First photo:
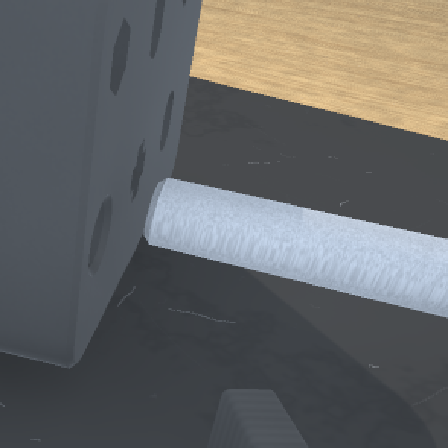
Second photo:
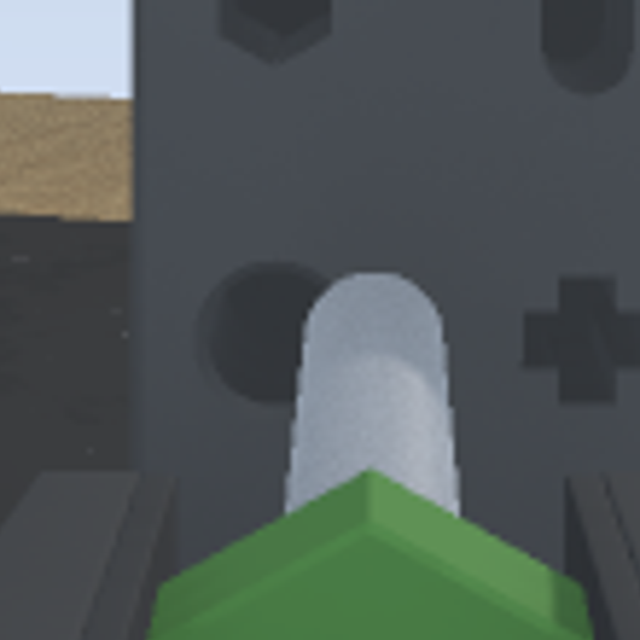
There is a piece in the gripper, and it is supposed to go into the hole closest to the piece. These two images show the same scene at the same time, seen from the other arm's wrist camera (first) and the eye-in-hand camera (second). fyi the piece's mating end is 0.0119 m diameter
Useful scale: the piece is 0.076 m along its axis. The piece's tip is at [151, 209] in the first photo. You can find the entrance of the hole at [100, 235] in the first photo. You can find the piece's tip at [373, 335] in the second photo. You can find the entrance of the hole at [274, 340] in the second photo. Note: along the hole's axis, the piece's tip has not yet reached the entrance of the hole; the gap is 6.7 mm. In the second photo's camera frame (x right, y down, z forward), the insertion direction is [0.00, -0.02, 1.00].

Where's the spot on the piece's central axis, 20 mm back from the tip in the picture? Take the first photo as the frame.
[267, 236]
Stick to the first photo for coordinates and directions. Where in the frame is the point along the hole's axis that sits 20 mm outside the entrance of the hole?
[218, 257]
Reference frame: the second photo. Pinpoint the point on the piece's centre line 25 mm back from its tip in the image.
[373, 436]
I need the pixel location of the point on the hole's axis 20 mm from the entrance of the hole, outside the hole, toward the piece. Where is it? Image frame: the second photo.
[263, 401]
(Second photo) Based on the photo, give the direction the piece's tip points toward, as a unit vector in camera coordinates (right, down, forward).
[0.00, -0.08, 1.00]
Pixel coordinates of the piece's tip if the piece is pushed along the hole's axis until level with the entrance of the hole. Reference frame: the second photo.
[373, 317]
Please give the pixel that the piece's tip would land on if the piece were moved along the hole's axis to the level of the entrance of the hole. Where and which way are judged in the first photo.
[114, 203]
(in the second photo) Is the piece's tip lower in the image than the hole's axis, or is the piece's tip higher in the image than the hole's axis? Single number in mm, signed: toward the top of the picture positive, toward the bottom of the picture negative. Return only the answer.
2
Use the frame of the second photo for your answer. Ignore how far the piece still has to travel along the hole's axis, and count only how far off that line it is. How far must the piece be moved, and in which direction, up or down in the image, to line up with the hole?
2 mm down
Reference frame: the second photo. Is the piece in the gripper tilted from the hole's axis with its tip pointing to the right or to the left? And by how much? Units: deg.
0°
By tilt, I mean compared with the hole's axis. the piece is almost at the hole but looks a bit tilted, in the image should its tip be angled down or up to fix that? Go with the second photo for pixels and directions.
its tip should be angled down.
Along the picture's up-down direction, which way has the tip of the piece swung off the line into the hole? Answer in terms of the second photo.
Upward
